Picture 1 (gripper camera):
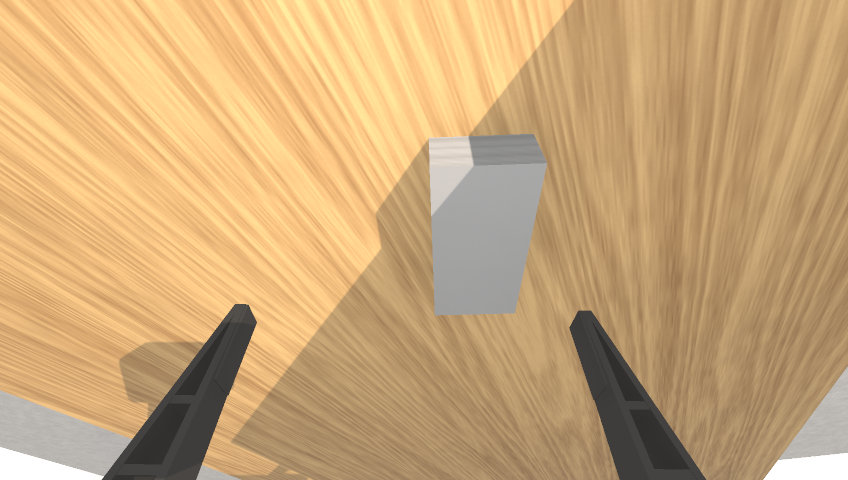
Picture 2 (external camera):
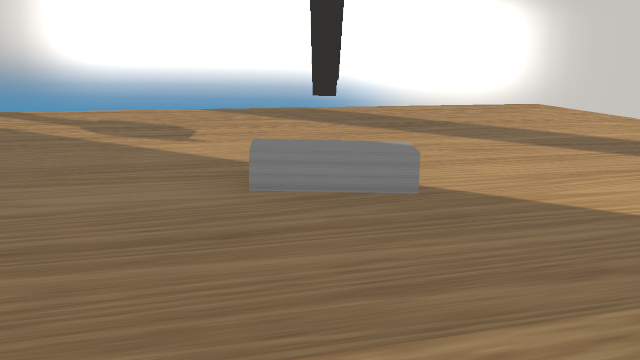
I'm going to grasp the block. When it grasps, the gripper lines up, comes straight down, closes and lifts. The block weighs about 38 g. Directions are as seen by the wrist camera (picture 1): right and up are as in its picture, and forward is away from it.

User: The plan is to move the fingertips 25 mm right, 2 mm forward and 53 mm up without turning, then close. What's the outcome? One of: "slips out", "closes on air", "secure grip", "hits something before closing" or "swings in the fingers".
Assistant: secure grip
